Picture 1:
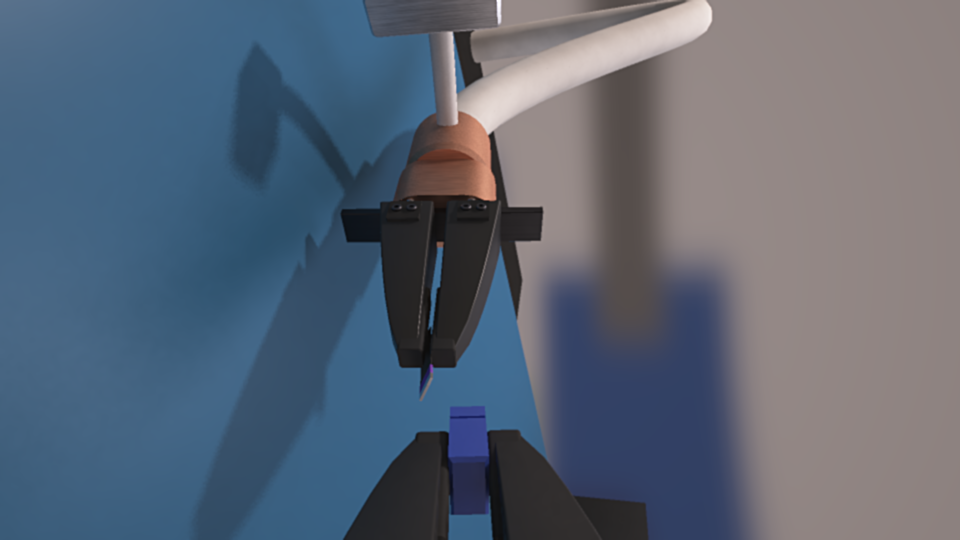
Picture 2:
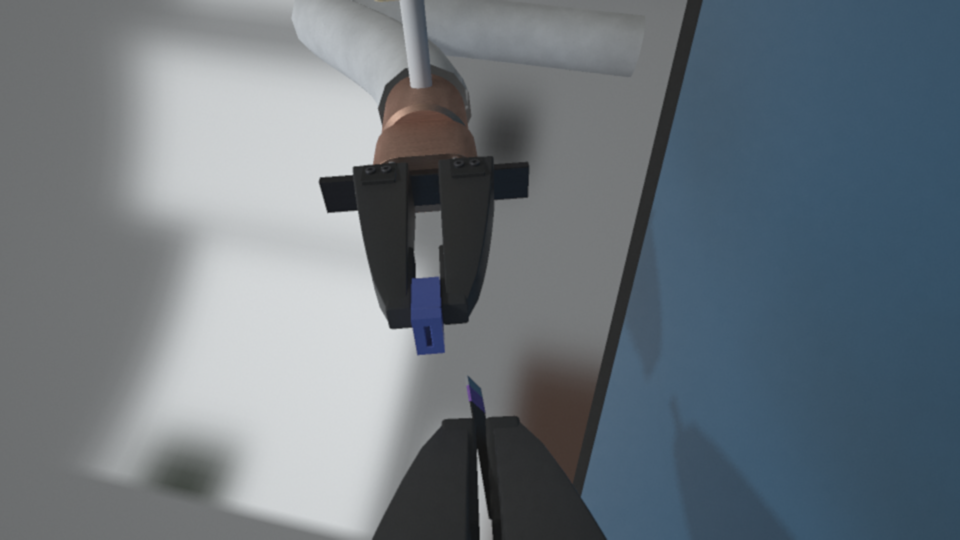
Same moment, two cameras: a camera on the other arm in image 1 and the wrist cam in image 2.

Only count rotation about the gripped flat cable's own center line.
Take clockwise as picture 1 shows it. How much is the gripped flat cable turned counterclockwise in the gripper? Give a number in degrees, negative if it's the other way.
-26.0
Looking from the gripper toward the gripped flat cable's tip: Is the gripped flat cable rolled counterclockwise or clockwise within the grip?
counterclockwise
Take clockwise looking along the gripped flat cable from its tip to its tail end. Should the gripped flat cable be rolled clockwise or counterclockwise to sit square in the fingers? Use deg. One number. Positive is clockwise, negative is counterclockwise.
-26.0
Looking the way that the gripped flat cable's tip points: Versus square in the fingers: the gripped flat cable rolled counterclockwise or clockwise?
counterclockwise
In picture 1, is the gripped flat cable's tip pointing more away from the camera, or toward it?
toward
